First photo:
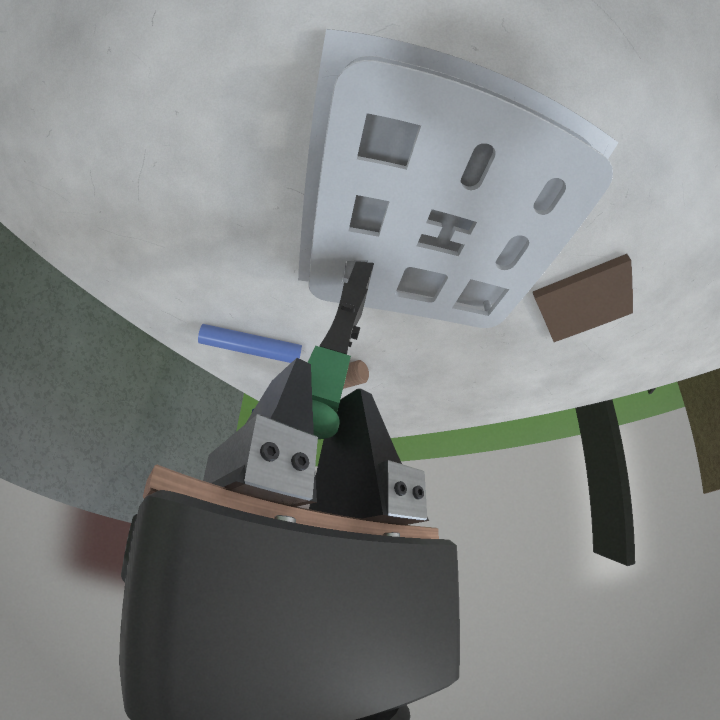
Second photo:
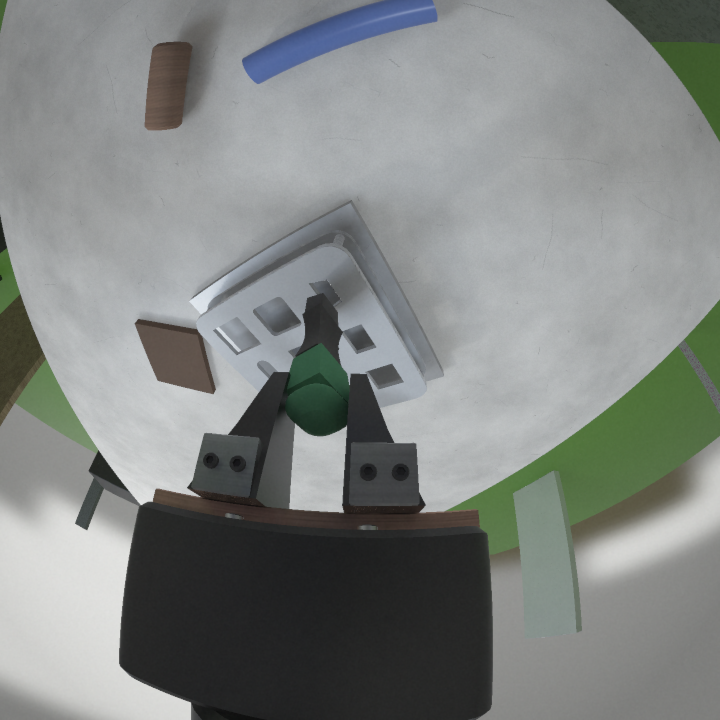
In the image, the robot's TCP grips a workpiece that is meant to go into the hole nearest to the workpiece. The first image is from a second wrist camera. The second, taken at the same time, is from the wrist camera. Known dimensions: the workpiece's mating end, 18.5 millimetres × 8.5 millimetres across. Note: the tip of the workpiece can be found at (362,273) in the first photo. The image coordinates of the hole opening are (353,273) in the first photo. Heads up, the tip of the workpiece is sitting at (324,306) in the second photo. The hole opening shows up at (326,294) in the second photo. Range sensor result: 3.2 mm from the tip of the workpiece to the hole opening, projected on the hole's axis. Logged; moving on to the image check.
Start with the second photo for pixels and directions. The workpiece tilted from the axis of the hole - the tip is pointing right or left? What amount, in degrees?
Left, 6 degrees

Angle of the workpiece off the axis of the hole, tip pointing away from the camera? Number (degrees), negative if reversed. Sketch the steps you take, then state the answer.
If it were straight, the workpiece would be seen about 37° from end-on
It's seen about 28° from end-on
Its tail end leans 37 - 28 = 9° toward the camera, so its tip points away from the camera
Answer: +9

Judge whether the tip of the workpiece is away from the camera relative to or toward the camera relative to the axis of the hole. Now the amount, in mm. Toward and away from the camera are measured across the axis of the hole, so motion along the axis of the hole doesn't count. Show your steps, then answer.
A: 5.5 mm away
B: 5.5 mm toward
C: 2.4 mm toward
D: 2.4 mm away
The second photo: tip at (324,306), hole at (326,294)
The first photo: tip at (362,273), hole at (353,273)
Let g be the gap along the axis, d the offset away from the second photo's camera, and s the offset to the right in the second photo
s ≈ 0.5 mm
In the second photo it looks 6.4 mm out along the axis: 0.57 g + 0.82 d = 6.4
In the first photo it looks -0.4 mm out along the axis: 0.7 g - 0.43 d - 0.57 s = -0.4
Solving: g = 3.2 mm, d = 5.5 mm
Answer: A

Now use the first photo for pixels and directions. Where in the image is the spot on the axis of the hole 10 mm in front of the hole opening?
(352,288)

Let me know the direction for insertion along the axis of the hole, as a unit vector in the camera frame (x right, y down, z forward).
[0.05, -0.86, 0.50]

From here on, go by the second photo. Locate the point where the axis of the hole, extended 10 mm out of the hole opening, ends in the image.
(323,305)

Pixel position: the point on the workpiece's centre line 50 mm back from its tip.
(320,365)

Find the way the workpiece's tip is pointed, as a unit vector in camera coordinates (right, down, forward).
[-0.07, -0.61, 0.79]

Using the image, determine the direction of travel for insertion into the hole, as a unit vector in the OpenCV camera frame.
[0.09, -0.70, 0.71]

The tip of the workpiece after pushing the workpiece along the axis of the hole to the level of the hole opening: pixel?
(325,302)

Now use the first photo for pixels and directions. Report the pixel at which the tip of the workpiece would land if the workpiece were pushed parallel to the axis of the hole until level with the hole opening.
(362,268)

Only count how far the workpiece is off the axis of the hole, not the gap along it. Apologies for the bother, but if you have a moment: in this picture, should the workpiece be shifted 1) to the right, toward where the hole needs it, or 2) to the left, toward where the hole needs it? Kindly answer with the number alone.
2

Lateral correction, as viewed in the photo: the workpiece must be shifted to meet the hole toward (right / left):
Left
